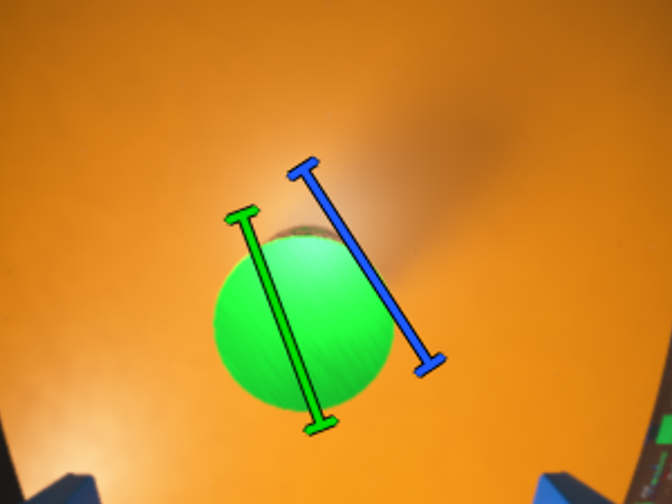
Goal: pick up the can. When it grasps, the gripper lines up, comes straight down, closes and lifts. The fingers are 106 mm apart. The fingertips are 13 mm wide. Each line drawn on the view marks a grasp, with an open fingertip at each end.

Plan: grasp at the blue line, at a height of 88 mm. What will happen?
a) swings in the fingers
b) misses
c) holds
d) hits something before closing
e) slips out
e
